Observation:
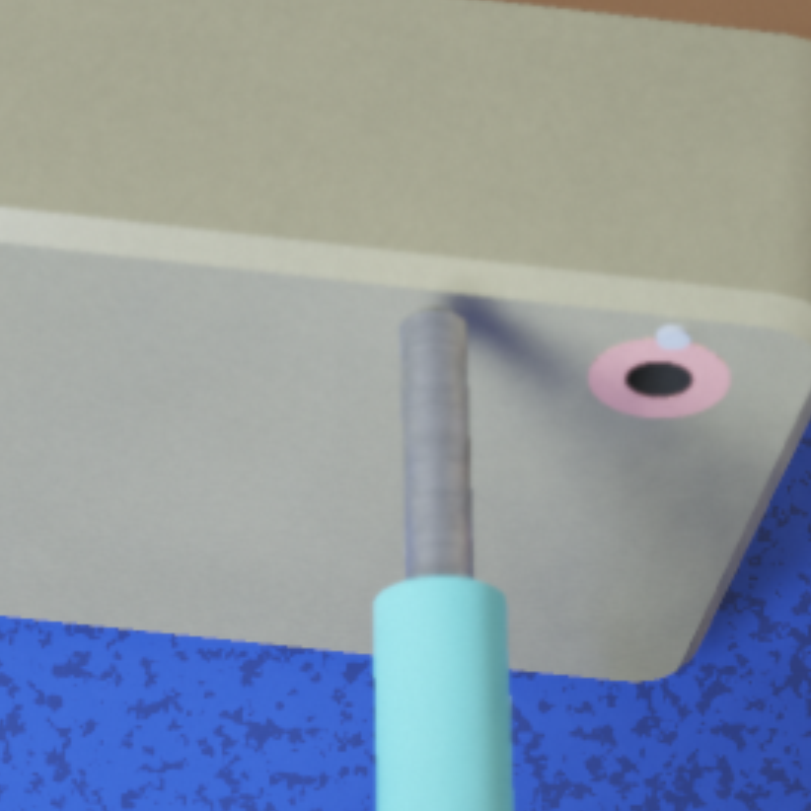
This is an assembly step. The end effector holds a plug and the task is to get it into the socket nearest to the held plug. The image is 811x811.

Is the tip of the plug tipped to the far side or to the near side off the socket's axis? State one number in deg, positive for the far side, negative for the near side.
-2.6

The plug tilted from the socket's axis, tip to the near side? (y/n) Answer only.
Yes

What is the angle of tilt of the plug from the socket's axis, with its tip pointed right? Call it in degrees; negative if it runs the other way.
-6.3

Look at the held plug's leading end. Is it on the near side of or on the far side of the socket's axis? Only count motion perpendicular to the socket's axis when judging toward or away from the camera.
Near side
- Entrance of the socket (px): (658, 379)
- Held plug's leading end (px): (432, 319)
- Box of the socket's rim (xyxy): [624, 359, 693, 398]
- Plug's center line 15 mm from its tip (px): (439, 555)
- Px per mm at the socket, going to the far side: 8.8
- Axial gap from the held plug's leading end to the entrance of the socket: 2 mm
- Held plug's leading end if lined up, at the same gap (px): (656, 409)
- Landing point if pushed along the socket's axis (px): (436, 287)
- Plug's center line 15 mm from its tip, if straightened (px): (410, 550)
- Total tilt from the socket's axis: 6.8°
